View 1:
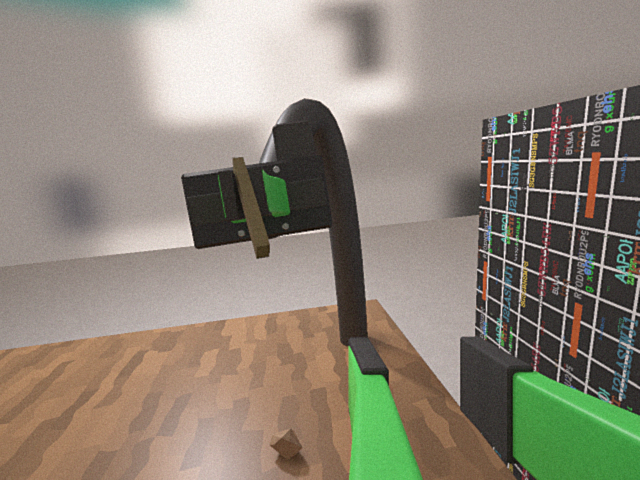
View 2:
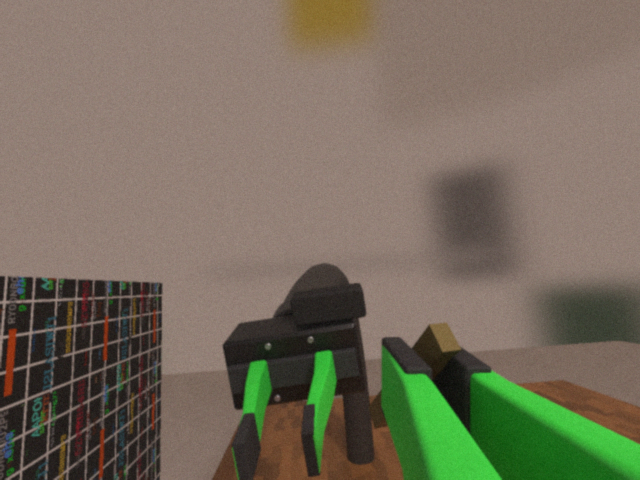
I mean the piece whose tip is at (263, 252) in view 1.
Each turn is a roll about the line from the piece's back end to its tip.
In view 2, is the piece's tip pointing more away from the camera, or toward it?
Away
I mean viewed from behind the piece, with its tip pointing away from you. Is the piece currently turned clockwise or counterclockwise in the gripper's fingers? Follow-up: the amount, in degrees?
Counterclockwise, 10 deg
